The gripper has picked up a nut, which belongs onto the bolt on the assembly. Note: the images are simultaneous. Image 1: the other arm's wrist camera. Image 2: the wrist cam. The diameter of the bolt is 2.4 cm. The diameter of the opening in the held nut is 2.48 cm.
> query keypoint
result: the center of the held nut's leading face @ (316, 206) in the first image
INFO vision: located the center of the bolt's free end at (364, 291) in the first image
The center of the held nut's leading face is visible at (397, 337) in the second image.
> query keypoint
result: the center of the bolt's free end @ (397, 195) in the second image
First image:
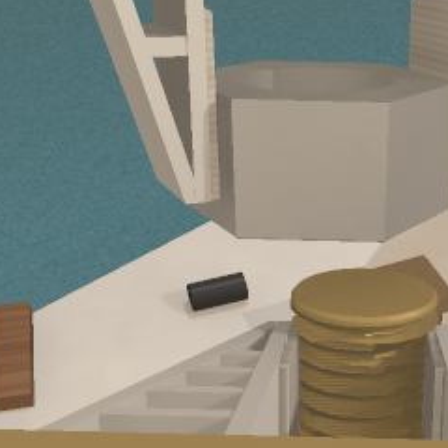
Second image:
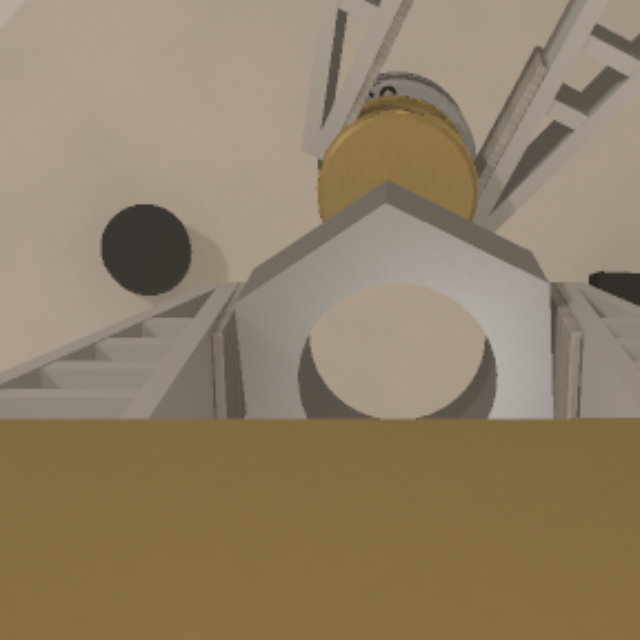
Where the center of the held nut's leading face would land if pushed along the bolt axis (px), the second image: (397, 321)
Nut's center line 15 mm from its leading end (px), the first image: (317, 114)
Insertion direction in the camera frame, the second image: [-0.01, -0.30, 0.95]
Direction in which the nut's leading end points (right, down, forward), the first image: [-0.02, 0.89, 0.46]
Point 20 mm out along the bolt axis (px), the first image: (367, 162)
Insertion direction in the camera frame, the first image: [-0.02, 0.89, 0.46]
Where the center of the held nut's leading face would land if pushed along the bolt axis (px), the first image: (316, 255)
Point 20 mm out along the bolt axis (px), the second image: (397, 218)
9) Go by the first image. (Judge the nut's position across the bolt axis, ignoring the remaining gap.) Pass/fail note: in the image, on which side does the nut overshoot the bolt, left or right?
Left
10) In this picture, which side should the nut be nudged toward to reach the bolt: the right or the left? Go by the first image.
It should be nudged toward the right.
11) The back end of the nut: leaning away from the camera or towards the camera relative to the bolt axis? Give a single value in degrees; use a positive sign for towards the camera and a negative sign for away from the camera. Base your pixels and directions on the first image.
0
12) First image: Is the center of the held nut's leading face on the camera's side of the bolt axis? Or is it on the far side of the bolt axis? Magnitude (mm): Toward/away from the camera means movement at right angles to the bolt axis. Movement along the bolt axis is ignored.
17.0 mm to the far side
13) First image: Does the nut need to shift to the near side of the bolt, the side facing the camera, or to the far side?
near
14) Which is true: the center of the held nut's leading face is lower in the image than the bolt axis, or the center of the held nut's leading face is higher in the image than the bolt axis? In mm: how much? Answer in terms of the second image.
18.7 mm lower
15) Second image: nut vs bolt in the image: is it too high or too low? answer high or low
low
